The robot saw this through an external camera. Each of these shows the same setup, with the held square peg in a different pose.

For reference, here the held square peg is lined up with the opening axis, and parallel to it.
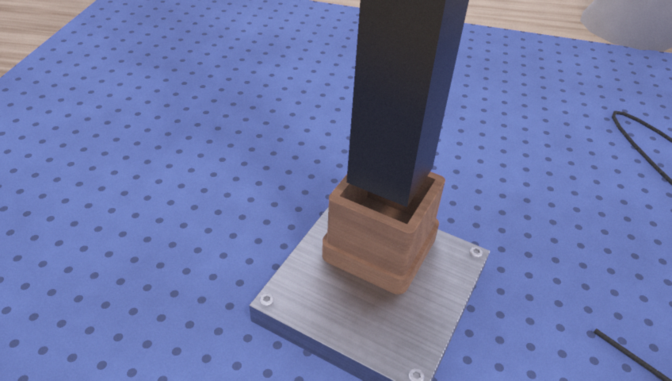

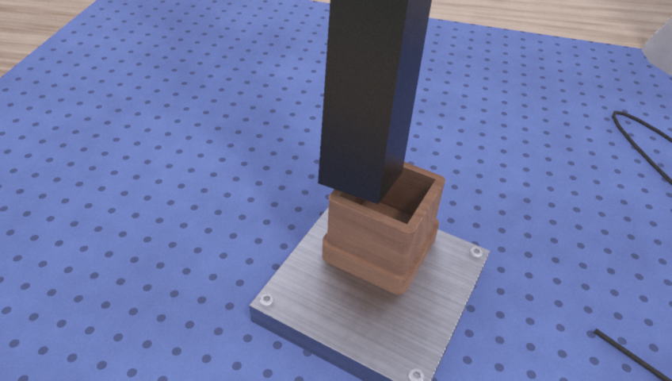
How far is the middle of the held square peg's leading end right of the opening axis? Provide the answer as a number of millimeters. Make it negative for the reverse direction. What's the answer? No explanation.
-12.1
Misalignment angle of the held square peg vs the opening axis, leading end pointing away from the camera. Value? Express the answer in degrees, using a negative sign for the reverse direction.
-9
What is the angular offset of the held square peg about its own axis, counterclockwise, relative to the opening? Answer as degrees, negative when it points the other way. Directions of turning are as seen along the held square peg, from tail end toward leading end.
2
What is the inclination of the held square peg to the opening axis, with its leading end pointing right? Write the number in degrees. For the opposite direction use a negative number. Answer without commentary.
-1
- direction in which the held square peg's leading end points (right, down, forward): [-0.07, 0.81, 0.58]

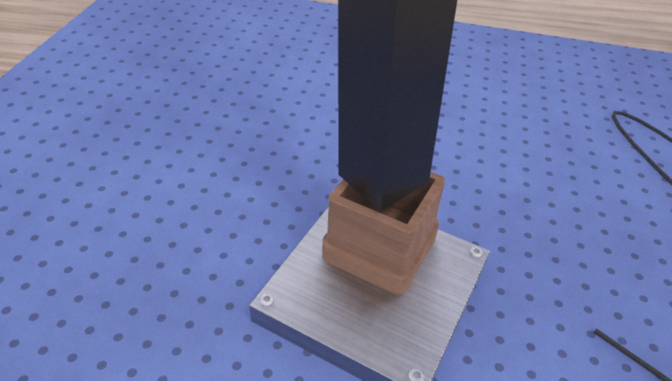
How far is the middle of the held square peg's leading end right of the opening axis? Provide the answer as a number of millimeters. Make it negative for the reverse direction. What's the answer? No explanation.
-2.7
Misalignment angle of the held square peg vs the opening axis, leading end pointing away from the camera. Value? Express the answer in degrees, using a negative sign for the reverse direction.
1
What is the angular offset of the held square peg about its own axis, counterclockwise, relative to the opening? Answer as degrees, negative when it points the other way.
-23
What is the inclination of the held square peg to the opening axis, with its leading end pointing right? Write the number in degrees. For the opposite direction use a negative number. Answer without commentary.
3
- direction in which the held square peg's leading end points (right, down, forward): [0.00, 0.71, 0.70]

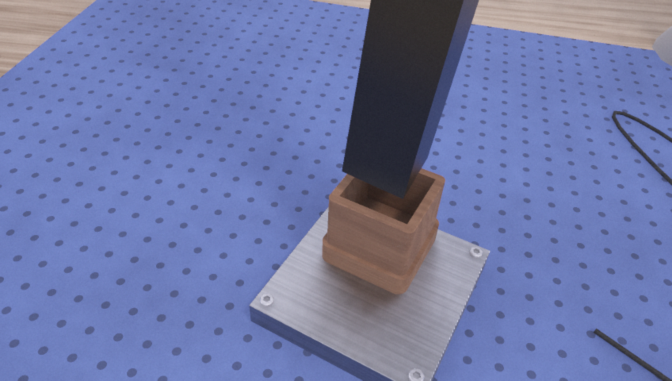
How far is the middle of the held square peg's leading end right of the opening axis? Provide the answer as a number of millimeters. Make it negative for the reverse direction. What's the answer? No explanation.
-2.6
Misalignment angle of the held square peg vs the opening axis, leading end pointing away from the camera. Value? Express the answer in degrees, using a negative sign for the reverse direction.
4
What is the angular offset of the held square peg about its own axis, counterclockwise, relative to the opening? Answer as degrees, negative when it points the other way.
2
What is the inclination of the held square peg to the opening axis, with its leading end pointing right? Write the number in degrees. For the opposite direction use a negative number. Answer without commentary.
-4
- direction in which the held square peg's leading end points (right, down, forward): [-0.11, 0.66, 0.74]

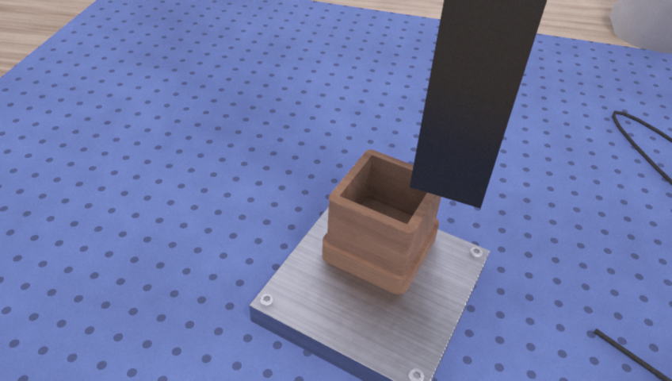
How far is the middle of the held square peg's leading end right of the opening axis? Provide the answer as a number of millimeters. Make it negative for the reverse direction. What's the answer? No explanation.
24.6
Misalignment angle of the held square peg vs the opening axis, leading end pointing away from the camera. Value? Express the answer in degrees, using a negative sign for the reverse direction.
0
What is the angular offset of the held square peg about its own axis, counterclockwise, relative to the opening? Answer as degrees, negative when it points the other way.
7
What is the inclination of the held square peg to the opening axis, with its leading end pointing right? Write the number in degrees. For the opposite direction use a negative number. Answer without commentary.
0
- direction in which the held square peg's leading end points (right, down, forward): [-0.04, 0.72, 0.69]

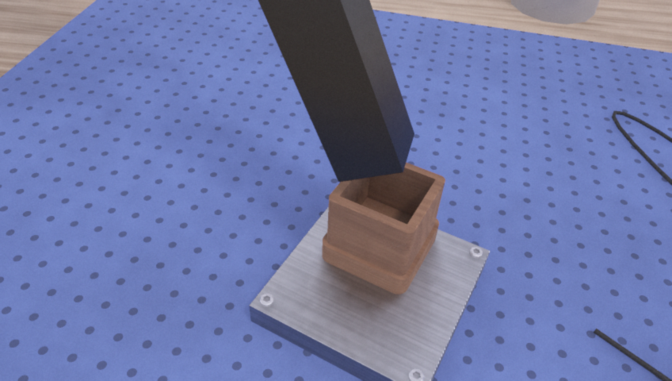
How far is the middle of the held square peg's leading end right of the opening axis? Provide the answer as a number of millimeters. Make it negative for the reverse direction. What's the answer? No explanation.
-6.1
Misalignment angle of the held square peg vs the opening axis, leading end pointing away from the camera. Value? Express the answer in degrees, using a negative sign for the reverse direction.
-7
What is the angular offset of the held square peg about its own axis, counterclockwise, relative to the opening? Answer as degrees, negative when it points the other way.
14
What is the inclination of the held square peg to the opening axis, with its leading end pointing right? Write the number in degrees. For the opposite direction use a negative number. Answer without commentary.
24
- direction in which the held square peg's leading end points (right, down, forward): [0.35, 0.78, 0.51]

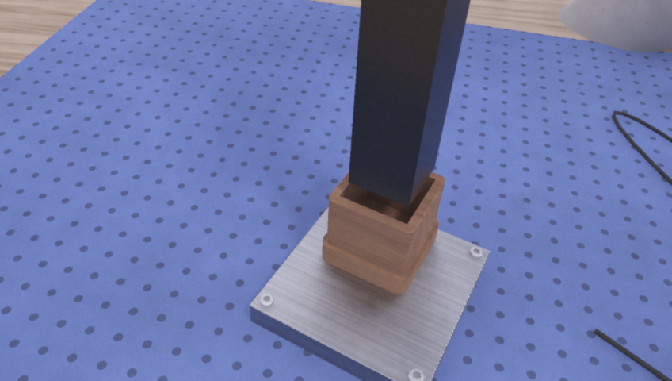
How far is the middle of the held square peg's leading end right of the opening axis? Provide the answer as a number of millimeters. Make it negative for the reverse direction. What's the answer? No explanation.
0.8
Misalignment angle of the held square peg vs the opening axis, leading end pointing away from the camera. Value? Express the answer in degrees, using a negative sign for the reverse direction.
0
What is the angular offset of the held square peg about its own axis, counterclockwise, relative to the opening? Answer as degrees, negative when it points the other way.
0
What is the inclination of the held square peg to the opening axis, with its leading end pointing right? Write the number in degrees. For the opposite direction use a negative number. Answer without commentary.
0
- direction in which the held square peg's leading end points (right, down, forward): [-0.04, 0.72, 0.70]

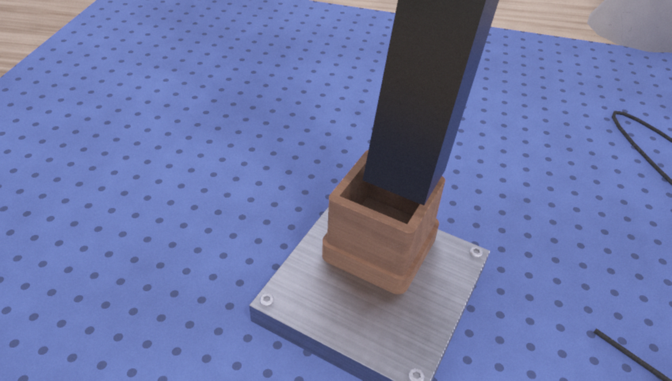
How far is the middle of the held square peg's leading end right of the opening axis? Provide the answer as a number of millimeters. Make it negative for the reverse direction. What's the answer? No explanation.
6.0
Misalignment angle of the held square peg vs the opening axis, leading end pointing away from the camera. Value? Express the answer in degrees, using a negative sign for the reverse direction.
-4
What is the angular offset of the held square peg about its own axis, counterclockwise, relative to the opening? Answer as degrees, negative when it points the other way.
2
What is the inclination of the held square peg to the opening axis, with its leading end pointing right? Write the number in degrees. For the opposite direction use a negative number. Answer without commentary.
-4
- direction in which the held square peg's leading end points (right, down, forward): [-0.12, 0.75, 0.65]
